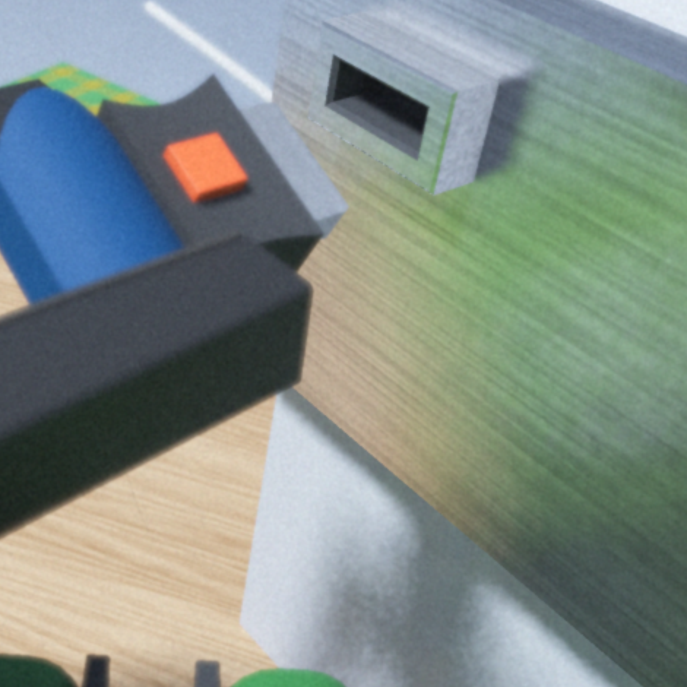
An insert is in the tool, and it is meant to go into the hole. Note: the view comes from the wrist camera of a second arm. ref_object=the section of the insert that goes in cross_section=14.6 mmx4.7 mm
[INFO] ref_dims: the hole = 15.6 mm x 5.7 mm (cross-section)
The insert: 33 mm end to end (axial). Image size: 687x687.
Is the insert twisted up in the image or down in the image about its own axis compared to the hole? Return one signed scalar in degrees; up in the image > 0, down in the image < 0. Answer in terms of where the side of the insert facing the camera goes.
-25

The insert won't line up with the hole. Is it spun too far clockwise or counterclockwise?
It's spun 25° too far clockwise.

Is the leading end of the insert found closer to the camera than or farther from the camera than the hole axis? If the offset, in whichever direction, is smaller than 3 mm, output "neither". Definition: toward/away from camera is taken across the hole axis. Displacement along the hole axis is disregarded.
closer

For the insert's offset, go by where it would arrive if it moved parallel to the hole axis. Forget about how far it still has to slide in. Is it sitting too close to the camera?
Yes

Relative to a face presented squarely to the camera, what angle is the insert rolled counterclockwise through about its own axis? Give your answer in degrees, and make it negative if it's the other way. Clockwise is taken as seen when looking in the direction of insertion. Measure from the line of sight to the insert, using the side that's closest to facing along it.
+29

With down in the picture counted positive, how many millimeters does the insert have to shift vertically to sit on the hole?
-4.4 mm

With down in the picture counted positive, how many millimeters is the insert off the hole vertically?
4.4 mm

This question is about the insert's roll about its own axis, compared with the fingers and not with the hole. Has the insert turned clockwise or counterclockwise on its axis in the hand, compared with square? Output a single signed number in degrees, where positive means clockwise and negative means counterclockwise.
+25
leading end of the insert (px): [303, 167]
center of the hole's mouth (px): [374, 106]
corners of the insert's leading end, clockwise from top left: [276, 103], [349, 206], [330, 232], [260, 131]
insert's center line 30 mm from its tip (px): [51, 243]
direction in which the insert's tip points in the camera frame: [0.83, -0.30, 0.48]
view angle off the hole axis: 48°
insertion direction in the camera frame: [0.83, -0.29, 0.48]
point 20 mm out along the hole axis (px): [247, 140]
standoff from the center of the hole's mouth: 24.7 mm
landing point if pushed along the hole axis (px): [469, 118]
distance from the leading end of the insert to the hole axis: 15.2 mm
